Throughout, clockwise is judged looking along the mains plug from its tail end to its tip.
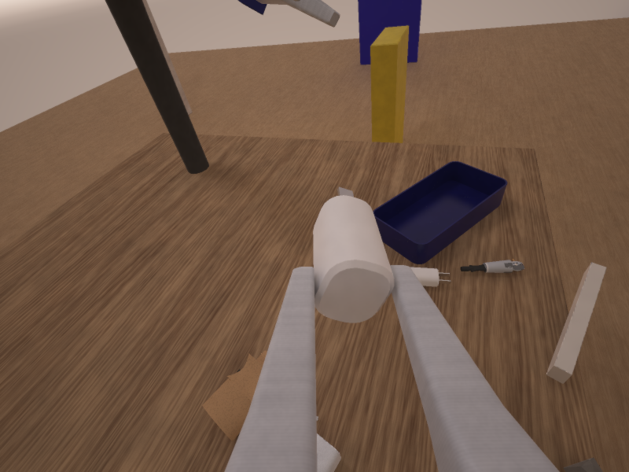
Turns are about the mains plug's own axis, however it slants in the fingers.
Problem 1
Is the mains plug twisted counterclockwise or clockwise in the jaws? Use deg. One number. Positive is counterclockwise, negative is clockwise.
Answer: -20.0

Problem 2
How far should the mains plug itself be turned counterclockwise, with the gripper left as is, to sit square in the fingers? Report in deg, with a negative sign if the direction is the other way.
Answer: +20.0
